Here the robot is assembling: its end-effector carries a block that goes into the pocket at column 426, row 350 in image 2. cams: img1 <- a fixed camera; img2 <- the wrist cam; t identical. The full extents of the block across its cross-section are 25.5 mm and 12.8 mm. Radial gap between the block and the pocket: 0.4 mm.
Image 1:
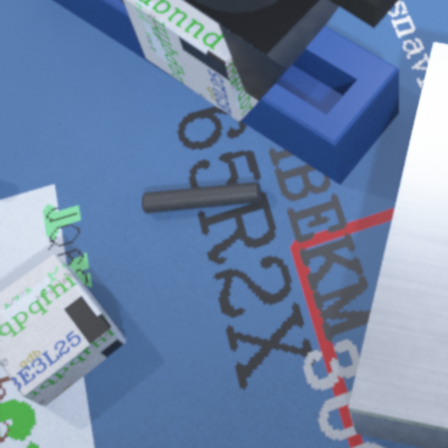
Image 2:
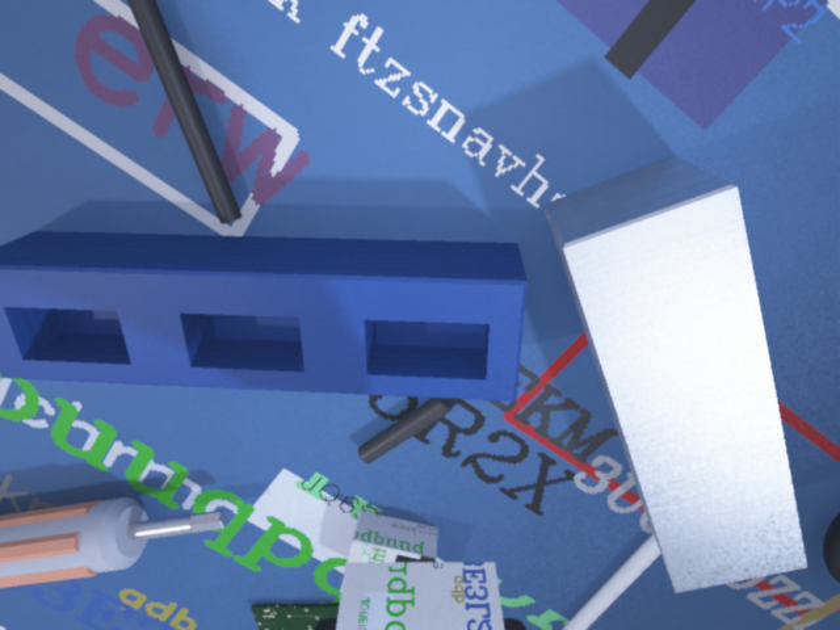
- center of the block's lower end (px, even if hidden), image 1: [213, 70]
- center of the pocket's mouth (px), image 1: [303, 73]
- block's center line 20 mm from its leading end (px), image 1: [199, 17]
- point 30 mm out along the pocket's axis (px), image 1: [290, 3]
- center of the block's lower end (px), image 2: [420, 585]
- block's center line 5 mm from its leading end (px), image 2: [420, 611]
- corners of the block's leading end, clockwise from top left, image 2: [349, 562], [490, 562], [487, 607], [353, 607]
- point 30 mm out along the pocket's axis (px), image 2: [413, 439]
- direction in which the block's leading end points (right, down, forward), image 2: [0.00, -0.44, 0.90]
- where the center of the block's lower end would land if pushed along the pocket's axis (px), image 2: [432, 451]
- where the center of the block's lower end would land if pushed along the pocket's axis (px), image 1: [241, 149]
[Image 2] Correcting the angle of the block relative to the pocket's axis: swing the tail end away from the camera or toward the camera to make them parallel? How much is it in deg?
0 deg
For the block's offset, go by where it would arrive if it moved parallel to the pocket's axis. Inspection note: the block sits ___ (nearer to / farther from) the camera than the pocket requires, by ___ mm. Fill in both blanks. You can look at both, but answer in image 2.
Farther from, 27.0 mm
